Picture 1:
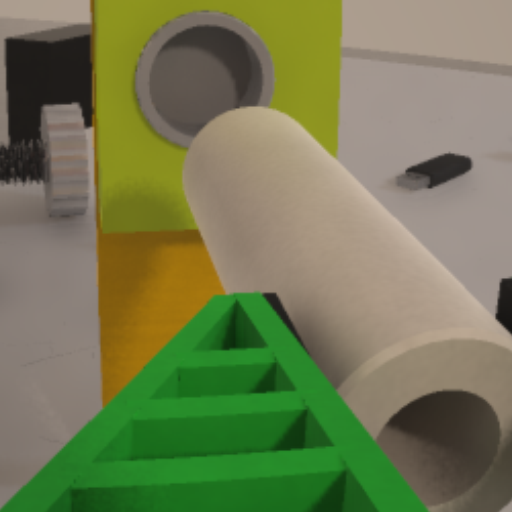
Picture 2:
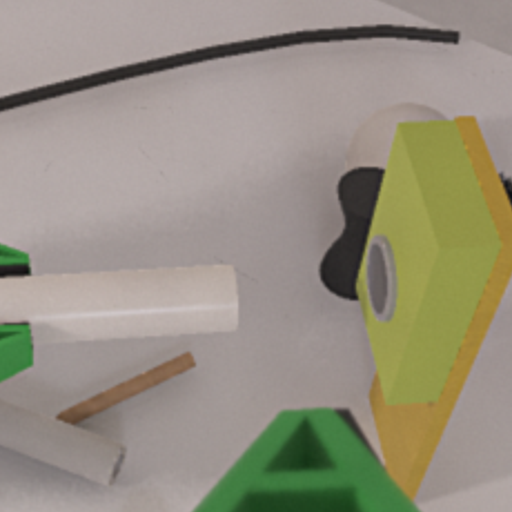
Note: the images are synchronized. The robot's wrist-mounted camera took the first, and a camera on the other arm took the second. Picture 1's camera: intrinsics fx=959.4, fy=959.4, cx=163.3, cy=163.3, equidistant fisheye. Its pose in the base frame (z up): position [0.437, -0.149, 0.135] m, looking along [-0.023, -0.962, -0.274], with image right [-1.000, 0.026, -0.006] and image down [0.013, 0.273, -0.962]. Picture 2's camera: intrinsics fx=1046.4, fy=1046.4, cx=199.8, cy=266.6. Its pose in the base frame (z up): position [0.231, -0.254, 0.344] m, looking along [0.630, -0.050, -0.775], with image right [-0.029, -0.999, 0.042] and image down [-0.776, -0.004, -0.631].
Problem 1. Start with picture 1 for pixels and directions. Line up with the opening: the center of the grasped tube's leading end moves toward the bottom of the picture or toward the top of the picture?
up

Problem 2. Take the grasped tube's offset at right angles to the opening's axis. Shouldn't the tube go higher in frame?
Yes
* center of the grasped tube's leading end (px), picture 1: (251, 174)
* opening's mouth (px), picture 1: (206, 82)
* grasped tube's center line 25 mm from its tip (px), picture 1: (291, 233)
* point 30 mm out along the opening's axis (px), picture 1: (235, 119)
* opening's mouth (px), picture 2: (377, 278)
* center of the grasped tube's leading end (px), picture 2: (233, 297)
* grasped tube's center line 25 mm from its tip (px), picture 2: (150, 302)
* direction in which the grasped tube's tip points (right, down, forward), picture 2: [0.99, -0.06, 0.10]
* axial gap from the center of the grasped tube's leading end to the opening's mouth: 43.3 mm
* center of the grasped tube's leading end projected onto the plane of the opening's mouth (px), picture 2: (374, 288)
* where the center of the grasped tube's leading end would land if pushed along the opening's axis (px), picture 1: (206, 108)

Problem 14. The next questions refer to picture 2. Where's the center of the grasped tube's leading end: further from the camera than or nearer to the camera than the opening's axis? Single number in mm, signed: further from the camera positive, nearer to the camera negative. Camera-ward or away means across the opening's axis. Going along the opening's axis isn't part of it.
4.0
